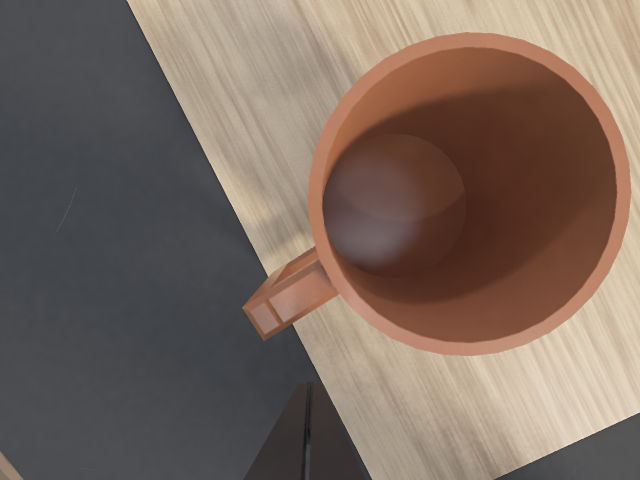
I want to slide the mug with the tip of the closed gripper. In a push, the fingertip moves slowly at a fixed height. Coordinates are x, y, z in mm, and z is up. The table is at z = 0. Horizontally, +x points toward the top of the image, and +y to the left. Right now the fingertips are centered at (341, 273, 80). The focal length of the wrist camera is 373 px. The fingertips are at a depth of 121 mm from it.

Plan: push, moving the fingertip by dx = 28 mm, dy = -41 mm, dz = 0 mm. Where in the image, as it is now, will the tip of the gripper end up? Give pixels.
(441, 304)

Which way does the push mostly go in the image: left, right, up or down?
right

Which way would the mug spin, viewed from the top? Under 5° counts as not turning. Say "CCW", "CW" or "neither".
CCW

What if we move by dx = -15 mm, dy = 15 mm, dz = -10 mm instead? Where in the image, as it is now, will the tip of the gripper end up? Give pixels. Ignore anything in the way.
(269, 415)
